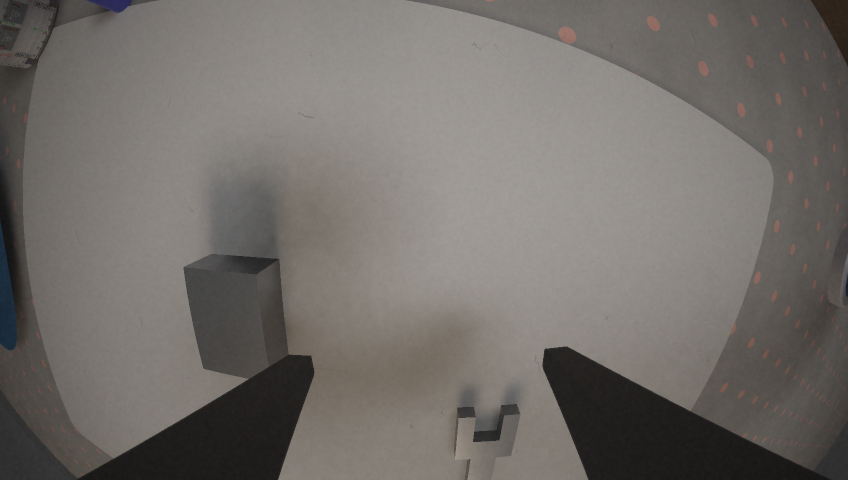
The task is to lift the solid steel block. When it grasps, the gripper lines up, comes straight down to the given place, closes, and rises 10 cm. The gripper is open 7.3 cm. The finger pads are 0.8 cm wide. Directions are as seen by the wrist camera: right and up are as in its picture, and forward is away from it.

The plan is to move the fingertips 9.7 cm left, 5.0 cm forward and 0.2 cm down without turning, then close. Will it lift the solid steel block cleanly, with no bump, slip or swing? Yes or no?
Yes

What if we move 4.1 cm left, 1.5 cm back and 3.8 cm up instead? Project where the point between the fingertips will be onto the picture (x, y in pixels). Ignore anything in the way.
(275, 239)

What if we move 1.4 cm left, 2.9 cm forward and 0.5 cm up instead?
(391, 325)

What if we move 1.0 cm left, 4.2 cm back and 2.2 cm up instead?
(371, 331)
